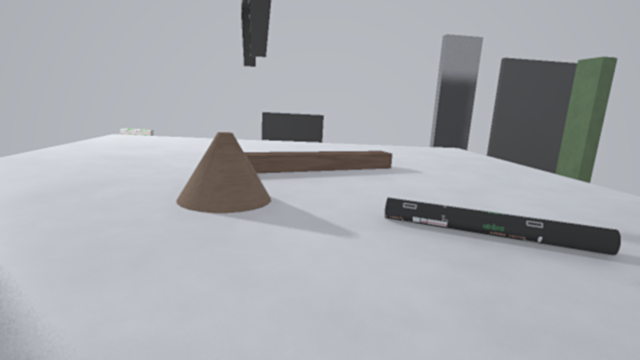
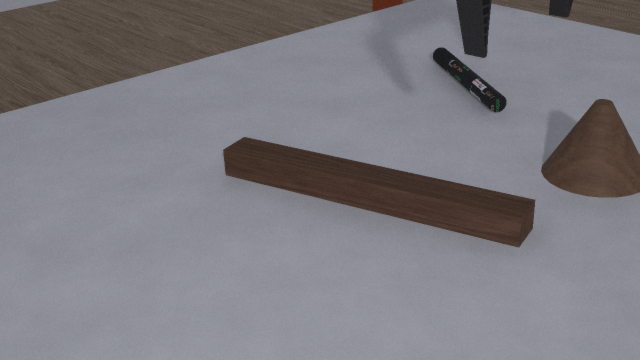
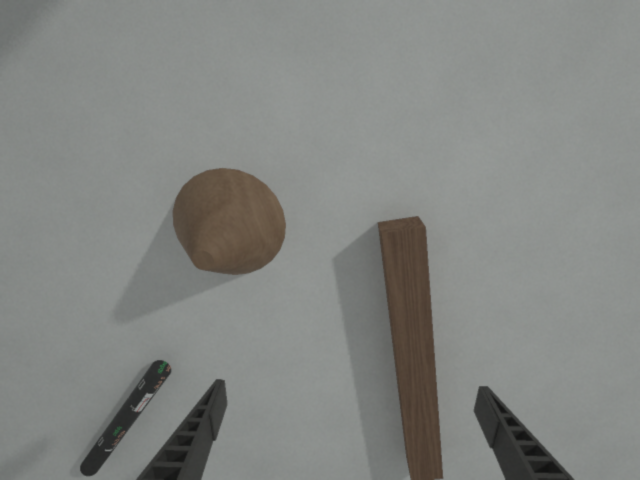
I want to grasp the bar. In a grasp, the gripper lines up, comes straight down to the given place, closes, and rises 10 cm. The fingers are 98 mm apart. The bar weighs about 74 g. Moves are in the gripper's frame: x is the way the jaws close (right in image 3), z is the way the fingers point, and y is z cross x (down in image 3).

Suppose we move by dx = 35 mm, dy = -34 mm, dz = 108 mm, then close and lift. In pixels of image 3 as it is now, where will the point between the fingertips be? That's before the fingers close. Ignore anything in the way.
(399, 221)

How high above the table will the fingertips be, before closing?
8 mm

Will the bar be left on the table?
No

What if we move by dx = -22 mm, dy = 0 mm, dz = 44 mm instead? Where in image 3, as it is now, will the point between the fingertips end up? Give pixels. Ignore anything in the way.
(301, 326)

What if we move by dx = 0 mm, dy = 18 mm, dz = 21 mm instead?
(346, 390)

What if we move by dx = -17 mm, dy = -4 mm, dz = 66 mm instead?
(314, 296)

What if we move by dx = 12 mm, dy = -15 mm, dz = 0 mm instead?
(383, 366)

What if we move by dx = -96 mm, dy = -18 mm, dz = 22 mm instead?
(127, 319)

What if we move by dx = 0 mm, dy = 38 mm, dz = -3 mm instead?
(347, 469)
